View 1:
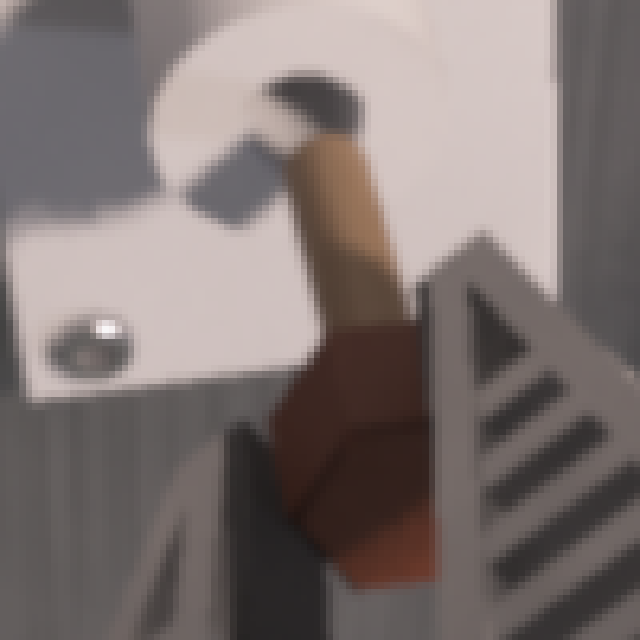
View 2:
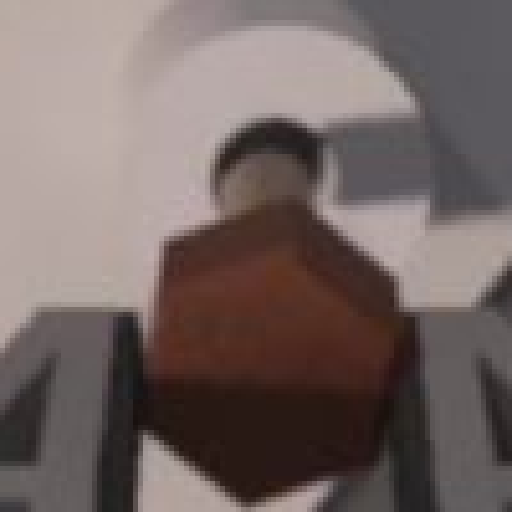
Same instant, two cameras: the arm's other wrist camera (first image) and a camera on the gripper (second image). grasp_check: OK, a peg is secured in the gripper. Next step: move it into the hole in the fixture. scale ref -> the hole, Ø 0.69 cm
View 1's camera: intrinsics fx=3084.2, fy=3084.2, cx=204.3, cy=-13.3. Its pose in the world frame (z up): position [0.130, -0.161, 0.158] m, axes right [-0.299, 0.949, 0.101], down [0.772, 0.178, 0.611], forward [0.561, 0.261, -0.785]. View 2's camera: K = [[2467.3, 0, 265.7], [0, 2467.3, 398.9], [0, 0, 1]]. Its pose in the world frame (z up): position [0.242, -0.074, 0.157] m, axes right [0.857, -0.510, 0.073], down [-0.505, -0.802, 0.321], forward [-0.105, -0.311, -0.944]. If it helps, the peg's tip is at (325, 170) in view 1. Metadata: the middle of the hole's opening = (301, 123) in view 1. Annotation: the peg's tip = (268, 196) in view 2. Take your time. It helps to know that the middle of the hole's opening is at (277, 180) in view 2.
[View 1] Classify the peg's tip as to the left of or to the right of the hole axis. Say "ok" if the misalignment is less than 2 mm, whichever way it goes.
ok
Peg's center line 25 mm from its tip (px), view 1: (404, 465)
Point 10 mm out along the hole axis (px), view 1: (323, 240)
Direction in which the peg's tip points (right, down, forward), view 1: [-0.12, -0.54, 0.83]
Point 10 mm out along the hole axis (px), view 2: (292, 226)
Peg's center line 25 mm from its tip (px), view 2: (269, 356)
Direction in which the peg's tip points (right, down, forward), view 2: [0.00, -0.36, 0.93]
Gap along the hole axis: 4.6 mm
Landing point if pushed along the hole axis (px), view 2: (262, 176)
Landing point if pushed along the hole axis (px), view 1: (315, 118)
